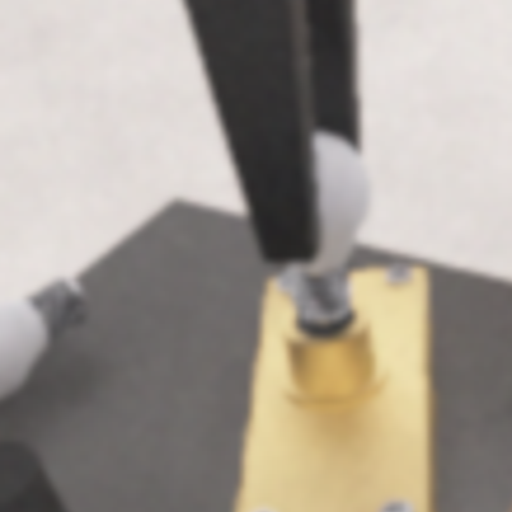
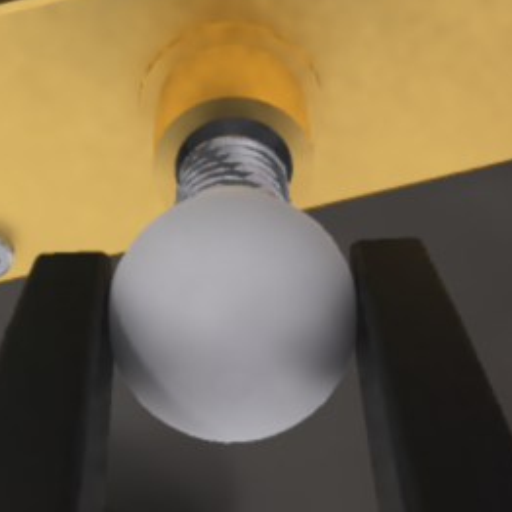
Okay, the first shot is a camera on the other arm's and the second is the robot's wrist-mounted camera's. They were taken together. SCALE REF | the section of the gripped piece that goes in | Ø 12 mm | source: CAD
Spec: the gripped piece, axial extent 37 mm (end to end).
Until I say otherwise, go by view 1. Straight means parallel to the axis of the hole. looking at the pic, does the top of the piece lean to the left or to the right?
right
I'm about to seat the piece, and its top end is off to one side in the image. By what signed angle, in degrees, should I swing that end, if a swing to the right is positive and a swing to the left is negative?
-3°
